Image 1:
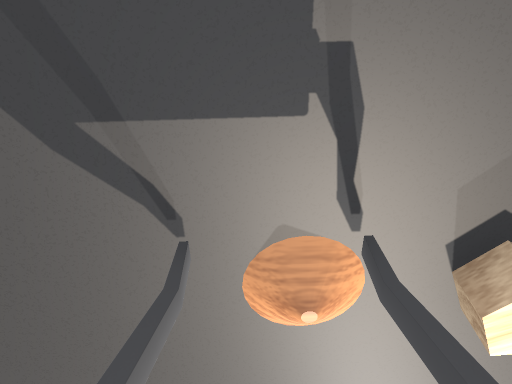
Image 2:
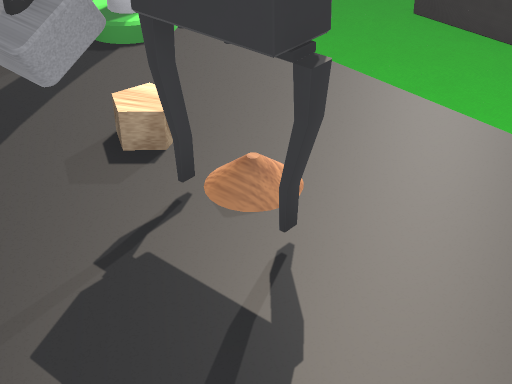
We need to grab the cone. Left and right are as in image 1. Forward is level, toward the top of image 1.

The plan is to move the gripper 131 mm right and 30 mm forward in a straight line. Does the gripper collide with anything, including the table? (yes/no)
no
